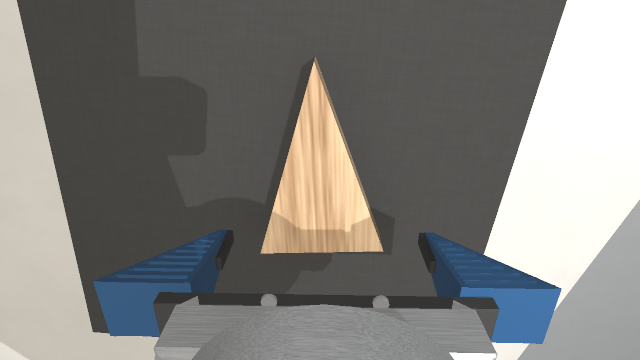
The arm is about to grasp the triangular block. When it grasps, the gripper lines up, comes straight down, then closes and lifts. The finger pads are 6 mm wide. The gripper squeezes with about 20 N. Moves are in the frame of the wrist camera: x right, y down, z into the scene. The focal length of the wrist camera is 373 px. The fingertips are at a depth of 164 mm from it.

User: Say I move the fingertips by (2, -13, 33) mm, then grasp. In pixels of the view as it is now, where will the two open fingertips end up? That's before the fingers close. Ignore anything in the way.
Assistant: (251, 201) and (405, 203)

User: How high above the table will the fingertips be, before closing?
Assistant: 30 mm

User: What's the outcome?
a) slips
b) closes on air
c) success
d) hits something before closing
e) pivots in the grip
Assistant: b

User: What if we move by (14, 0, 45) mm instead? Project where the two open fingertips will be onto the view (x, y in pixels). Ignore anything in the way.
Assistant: (277, 223) and (422, 225)

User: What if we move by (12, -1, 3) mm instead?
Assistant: (260, 232) and (442, 234)

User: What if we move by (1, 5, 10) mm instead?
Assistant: (240, 243) and (414, 246)

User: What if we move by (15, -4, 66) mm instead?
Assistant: (283, 213) and (415, 214)

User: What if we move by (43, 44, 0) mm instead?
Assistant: (331, 335) and (516, 338)

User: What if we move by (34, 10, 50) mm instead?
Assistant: (312, 240) and (453, 241)
